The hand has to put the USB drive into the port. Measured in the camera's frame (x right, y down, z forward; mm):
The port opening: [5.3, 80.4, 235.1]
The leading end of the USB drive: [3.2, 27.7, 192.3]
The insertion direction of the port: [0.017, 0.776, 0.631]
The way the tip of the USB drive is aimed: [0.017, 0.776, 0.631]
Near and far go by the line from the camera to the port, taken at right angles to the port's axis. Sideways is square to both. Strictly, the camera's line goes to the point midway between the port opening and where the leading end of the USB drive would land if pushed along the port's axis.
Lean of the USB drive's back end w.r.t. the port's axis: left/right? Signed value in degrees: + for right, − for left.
0
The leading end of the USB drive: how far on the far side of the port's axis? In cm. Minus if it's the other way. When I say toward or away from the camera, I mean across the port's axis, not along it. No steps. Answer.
0.00
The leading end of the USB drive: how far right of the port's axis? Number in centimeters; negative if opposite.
-0.09
